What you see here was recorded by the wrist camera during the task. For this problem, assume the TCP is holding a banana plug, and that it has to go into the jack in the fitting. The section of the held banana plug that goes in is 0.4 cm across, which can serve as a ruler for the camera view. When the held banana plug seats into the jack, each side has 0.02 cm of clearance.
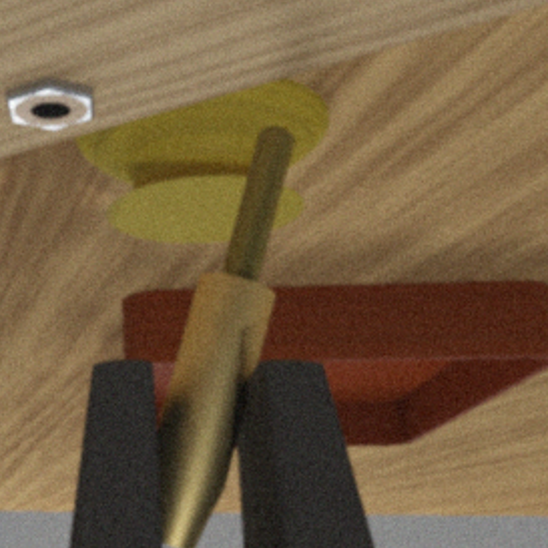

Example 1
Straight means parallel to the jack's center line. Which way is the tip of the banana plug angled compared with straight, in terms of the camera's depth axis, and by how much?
Toward the camera, 3°

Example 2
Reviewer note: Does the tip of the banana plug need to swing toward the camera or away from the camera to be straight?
The tip needs to swing 3° away from the camera.

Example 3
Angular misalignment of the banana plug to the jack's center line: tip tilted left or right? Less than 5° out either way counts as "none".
Right

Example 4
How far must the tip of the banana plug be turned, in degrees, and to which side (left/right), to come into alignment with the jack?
17 degrees, left

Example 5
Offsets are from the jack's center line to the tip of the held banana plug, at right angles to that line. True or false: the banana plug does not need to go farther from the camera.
True

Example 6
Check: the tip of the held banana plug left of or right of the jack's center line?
Right
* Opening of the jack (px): (50, 110)
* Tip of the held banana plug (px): (278, 131)
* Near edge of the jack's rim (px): (48, 101)
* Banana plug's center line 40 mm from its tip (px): (183, 486)
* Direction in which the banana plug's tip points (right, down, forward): [0.29, -0.94, 0.18]
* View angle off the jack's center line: 65°
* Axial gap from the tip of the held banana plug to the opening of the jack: 2 mm
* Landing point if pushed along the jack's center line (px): (277, 116)
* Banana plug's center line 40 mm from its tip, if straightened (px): (304, 501)
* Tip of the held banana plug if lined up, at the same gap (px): (50, 126)
